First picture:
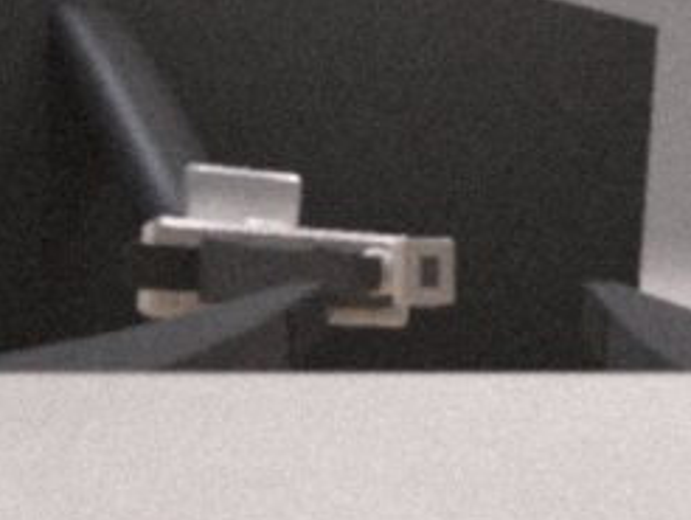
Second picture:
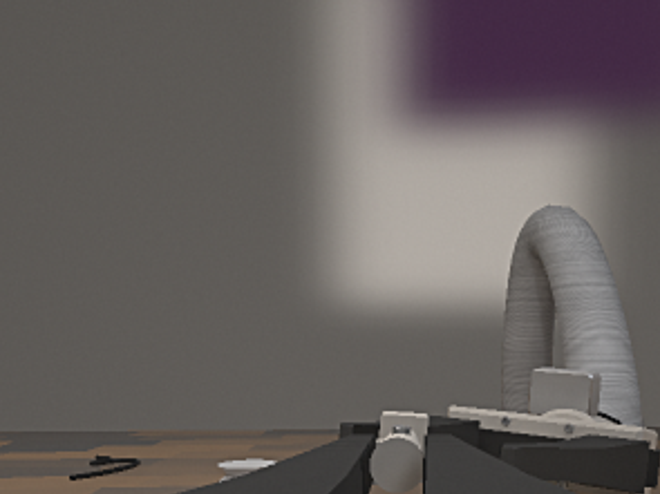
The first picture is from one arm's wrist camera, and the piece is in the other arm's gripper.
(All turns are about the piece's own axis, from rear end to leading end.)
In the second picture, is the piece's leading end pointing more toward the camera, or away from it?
Away
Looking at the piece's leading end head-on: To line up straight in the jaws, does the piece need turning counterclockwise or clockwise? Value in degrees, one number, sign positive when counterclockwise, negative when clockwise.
-4
